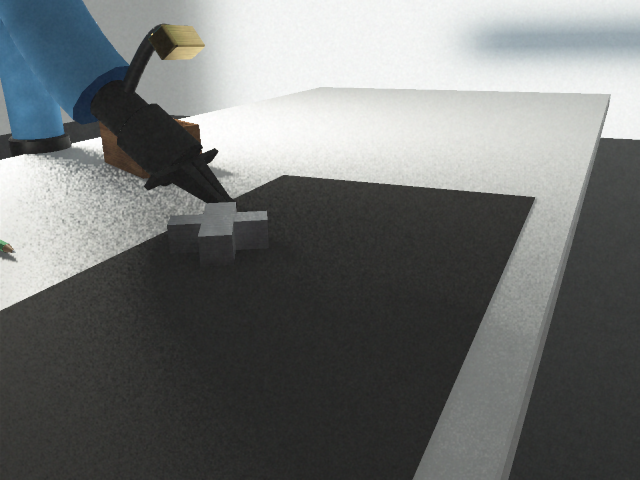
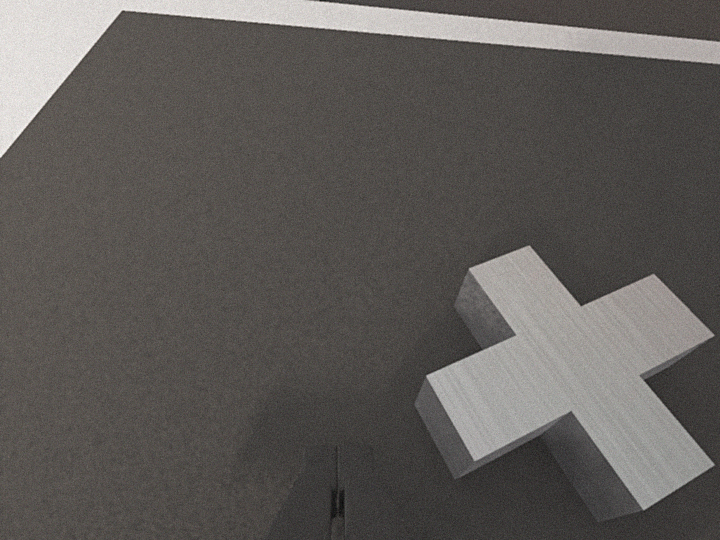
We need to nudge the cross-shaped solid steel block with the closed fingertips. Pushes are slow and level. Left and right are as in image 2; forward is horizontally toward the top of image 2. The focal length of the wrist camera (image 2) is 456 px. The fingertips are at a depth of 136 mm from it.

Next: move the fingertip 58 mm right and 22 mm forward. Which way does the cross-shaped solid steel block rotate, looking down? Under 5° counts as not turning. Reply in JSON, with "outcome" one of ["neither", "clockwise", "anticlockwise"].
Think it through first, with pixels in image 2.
The push goes from (338, 458) to (516, 390).
In image 2, it goes mostly right.
The center of mass is at (560, 370). Projected to the push's height, it's at (555, 375).
The push's line passes through the center of mass.
Pushing right, through the center of mass, slides it with almost no turn.
Answer: {"outcome": "neither"}

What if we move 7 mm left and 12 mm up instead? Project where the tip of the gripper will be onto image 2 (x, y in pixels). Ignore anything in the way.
(314, 448)

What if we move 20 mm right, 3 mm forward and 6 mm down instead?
(403, 454)

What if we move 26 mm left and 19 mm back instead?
(239, 533)
